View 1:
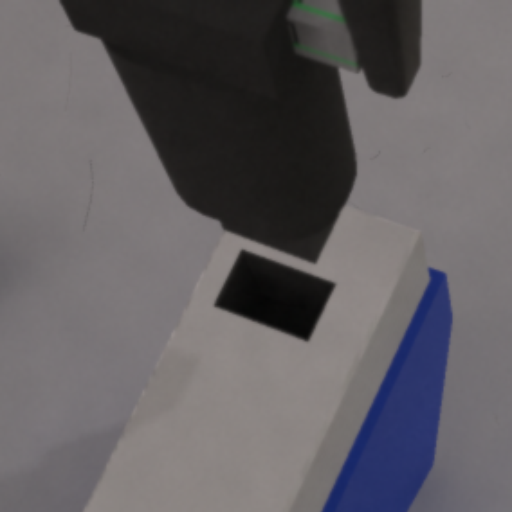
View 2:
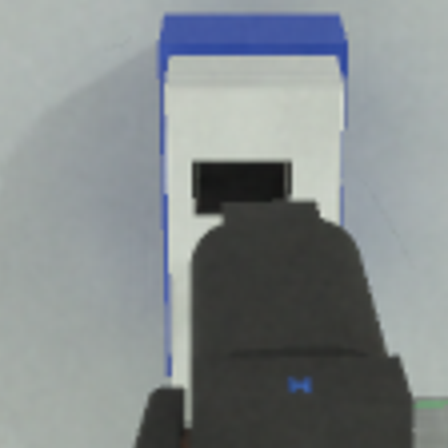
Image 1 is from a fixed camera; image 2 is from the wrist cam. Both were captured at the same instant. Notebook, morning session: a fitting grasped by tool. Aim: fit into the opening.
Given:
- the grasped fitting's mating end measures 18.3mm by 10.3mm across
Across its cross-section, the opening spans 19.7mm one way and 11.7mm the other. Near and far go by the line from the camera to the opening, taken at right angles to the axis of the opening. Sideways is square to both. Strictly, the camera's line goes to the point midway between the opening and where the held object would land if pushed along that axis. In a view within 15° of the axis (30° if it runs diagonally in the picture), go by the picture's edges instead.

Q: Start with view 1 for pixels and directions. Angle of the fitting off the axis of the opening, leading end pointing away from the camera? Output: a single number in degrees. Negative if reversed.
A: 1

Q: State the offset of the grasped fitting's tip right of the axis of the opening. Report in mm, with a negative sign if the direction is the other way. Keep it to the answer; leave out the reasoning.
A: 7

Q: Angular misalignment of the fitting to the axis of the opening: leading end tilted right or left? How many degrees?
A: Left, 1°

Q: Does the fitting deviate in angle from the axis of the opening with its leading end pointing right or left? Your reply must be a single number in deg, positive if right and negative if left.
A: -1

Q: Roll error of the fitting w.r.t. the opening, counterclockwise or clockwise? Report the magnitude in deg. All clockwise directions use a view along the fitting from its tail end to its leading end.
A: 0°
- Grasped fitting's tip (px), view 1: (282, 223)
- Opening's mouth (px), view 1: (274, 294)
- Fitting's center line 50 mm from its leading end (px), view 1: (227, 63)
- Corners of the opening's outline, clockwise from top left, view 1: (243, 253), (331, 285), (306, 337), (217, 304)
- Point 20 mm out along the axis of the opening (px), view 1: (253, 250)
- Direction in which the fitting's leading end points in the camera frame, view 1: [0.15, 0.23, 0.96]
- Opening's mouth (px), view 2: (242, 189)
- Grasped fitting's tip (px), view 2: (268, 223)
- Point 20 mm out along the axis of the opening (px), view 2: (242, 229)
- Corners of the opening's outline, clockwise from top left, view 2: (195, 164), (288, 164), (287, 213), (196, 213)
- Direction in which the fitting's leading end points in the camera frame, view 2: [-0.03, -0.39, 0.92]
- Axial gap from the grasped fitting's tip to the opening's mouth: 26 mm
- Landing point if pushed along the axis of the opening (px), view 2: (265, 171)
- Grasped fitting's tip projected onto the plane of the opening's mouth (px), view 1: (306, 284)
